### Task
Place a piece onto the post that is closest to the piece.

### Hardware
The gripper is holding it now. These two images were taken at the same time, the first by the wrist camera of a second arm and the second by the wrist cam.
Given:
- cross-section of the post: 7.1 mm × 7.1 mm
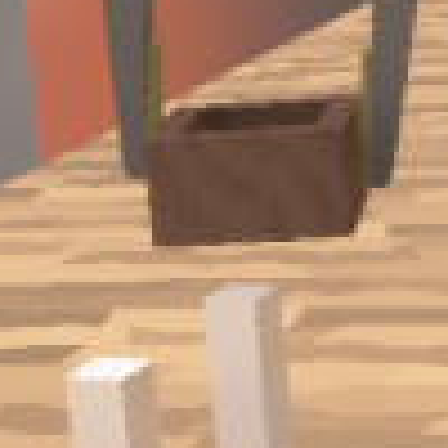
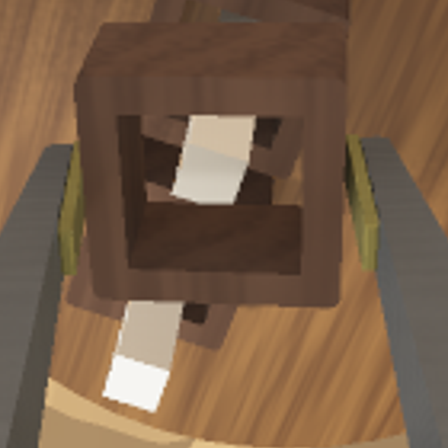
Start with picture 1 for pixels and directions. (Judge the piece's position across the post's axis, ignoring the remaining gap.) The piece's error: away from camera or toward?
Away from the camera.

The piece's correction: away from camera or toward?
Toward the camera.

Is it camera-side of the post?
No.

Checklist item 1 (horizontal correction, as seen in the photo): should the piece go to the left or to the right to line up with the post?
Left

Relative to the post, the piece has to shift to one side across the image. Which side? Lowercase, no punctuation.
left
